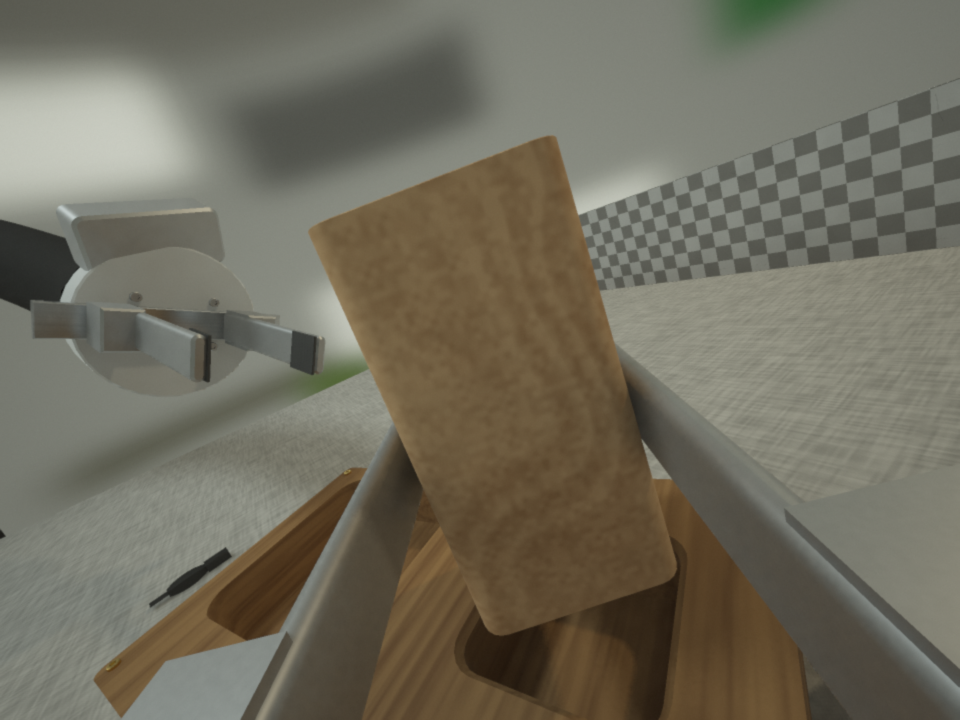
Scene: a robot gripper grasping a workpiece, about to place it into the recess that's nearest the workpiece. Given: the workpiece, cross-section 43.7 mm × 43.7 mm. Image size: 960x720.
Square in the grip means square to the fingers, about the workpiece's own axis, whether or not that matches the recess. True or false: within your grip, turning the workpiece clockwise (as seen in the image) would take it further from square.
False
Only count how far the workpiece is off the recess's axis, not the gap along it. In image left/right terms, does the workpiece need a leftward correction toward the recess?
Yes
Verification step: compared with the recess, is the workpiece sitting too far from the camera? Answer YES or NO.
YES
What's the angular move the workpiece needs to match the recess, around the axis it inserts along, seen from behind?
34 degrees clockwise
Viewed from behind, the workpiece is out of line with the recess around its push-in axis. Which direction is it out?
Counterclockwise
